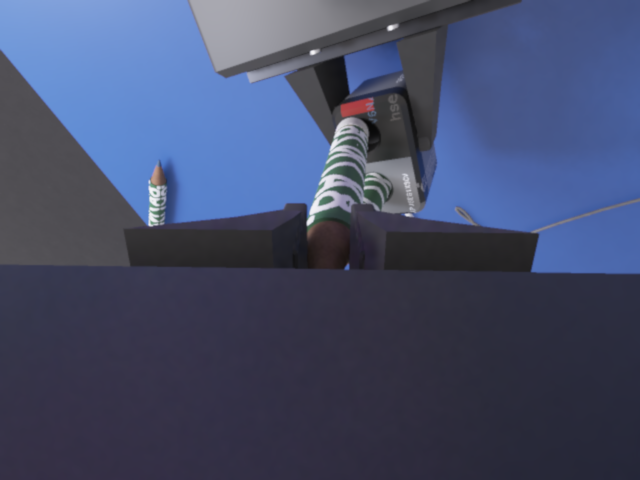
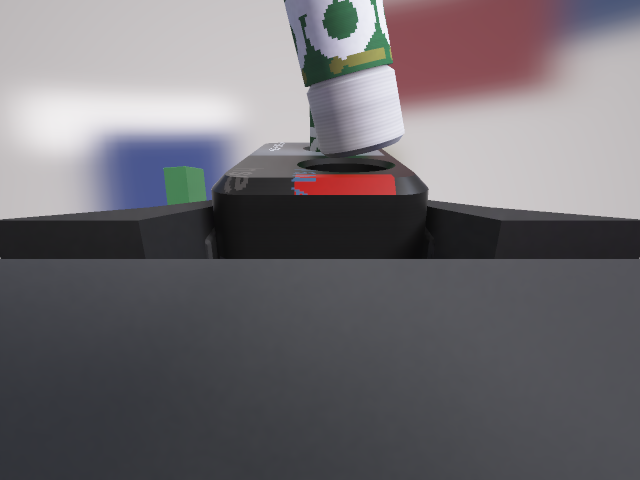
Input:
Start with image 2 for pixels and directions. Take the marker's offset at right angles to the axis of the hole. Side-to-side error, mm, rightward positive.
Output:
3 mm

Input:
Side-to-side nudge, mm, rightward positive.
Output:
-3 mm

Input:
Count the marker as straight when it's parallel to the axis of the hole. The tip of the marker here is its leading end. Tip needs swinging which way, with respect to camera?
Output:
Toward the camera.

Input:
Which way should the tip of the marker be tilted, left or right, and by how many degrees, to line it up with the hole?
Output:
Left, 14 degrees

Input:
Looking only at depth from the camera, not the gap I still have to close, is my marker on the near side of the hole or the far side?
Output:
It's on the near side.
